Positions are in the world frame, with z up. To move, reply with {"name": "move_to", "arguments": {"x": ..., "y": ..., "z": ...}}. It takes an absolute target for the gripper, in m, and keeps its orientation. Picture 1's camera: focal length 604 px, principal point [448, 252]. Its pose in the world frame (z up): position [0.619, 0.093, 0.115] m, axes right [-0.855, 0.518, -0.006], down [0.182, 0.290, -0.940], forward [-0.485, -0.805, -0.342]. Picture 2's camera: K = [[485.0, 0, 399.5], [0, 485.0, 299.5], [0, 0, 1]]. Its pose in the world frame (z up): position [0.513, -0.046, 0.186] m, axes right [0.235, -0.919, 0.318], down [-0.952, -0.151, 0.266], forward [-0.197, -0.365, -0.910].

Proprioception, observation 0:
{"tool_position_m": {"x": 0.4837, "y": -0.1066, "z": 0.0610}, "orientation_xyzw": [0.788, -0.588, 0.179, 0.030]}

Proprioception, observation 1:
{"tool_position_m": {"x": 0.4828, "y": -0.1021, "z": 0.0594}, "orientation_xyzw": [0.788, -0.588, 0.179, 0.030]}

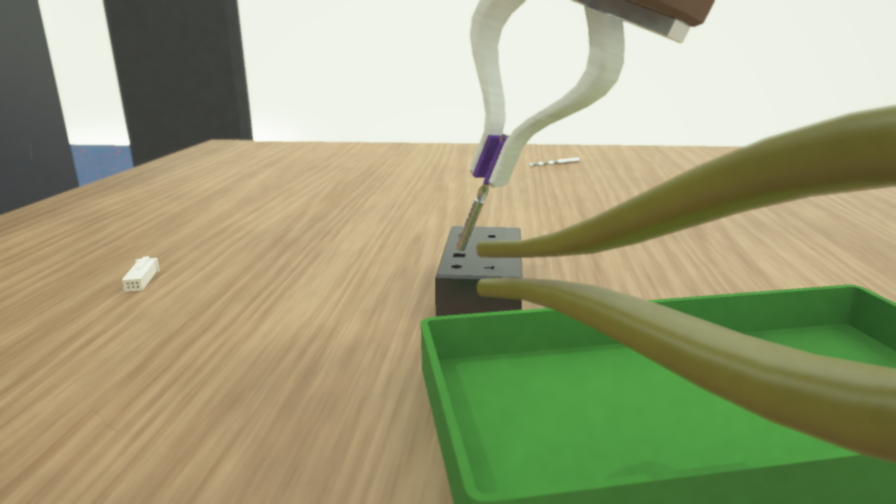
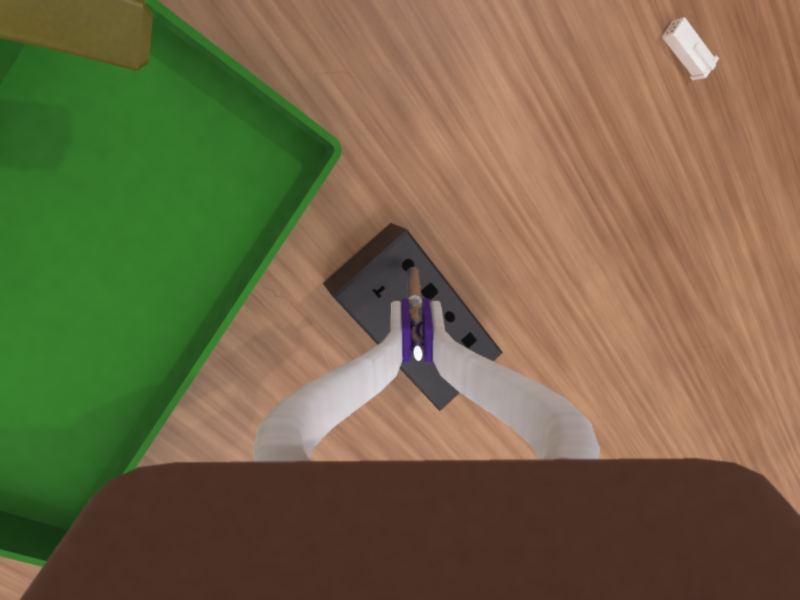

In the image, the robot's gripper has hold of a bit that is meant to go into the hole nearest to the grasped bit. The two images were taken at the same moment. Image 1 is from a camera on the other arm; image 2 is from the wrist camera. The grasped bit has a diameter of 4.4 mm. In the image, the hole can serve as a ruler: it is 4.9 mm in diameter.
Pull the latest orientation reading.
[0.788, -0.588, 0.179, 0.030]

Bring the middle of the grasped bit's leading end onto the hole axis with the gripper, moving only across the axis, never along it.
{"name": "move_to", "arguments": {"x": 0.4838, "y": -0.1030, "z": 0.0594}}

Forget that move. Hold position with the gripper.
{"name": "move_to", "arguments": {"x": 0.4828, "y": -0.1021, "z": 0.0594}}
